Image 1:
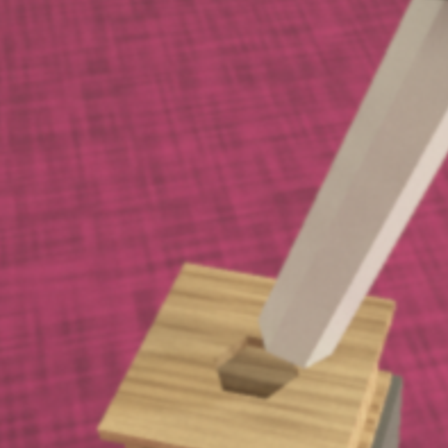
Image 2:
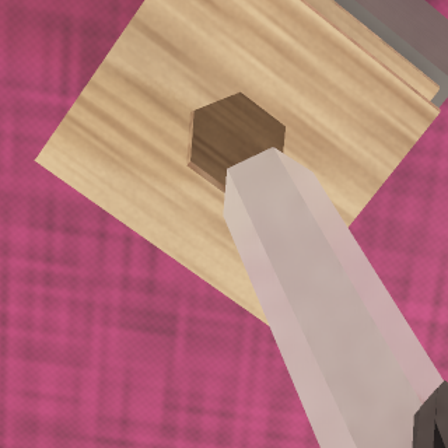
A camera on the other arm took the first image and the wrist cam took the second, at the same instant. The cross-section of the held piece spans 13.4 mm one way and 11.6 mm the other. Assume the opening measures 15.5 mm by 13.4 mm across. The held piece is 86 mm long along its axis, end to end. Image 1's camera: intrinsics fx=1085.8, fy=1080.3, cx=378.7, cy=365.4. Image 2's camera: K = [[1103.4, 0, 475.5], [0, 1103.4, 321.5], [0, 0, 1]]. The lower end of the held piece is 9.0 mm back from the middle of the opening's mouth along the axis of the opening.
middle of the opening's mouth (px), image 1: (256, 366)
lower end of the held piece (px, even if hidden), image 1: (293, 338)
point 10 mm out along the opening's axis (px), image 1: (252, 326)
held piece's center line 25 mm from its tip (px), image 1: (349, 233)
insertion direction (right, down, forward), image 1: [-0.03, 0.67, 0.74]
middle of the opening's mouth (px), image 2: (235, 146)
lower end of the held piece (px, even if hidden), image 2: (267, 192)
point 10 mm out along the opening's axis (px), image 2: (223, 162)
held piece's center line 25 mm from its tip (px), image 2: (310, 275)
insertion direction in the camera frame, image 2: [-0.03, -0.36, 0.93]
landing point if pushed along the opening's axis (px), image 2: (276, 176)
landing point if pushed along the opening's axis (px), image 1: (295, 374)

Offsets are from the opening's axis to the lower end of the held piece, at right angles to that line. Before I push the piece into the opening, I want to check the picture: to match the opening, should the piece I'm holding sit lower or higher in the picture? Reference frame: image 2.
higher

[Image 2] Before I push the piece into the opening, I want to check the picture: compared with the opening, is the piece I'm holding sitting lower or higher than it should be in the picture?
lower

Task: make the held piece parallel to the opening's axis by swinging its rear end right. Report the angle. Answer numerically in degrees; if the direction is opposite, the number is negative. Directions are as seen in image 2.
-19

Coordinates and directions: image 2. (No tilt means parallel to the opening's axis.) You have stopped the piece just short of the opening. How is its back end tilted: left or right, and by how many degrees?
Right, 19°

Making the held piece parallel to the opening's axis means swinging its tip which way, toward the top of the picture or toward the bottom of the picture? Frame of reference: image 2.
down

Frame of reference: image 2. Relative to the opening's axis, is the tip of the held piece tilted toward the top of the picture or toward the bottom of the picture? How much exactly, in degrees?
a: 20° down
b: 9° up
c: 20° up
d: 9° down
b

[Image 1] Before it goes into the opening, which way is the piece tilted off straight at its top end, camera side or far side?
Camera side

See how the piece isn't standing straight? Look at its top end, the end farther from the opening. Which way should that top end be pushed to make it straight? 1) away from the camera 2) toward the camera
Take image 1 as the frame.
1
